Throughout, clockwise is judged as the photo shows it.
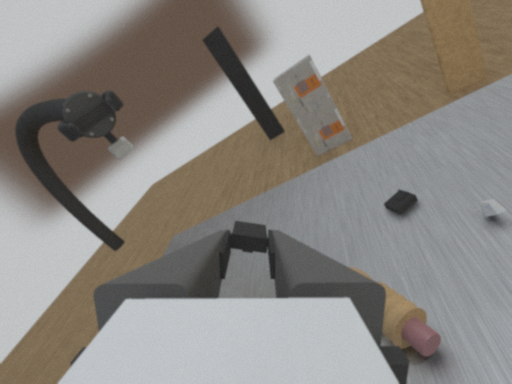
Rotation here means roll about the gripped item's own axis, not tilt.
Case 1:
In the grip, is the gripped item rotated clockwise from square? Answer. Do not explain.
Yes
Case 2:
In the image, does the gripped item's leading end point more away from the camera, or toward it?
Away
